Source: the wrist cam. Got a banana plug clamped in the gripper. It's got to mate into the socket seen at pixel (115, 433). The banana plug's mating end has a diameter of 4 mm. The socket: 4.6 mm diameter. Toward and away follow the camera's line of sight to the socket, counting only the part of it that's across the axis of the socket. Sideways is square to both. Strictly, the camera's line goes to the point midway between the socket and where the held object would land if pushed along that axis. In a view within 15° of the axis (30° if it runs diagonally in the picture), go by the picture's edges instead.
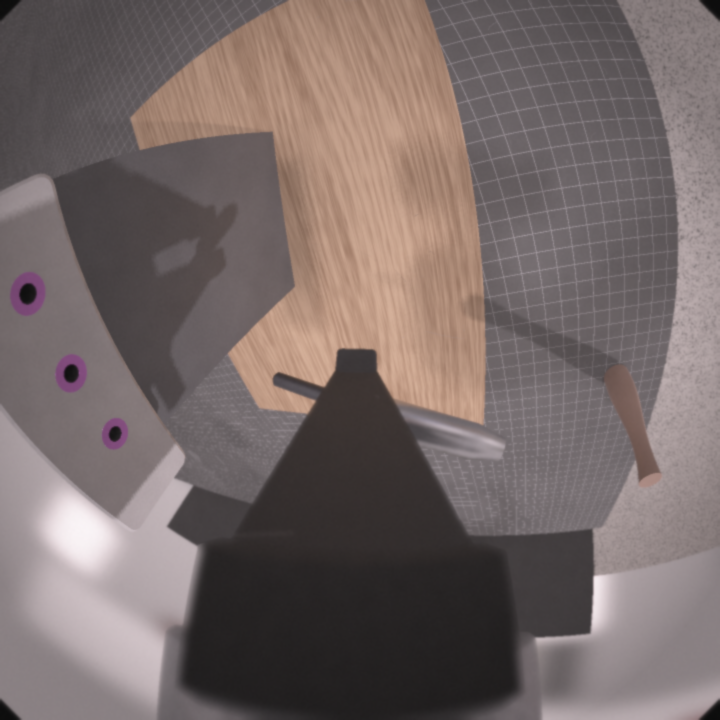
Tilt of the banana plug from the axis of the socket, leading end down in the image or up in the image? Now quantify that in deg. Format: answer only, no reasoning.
Up, 6°
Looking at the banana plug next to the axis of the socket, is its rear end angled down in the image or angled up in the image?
Down
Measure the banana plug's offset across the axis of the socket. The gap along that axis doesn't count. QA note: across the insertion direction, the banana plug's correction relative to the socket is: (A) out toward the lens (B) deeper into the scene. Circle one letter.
A
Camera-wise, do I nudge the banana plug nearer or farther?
nearer
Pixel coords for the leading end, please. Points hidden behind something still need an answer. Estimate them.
x=275, y=378
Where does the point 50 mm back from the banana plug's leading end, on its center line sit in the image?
x=464, y=438
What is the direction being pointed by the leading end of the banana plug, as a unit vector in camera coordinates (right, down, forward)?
[-0.93, -0.26, 0.27]
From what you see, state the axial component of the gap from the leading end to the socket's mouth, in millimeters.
33.9 mm
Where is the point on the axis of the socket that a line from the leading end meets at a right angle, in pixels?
x=196, y=483
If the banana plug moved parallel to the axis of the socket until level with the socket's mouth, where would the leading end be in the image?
x=190, y=358
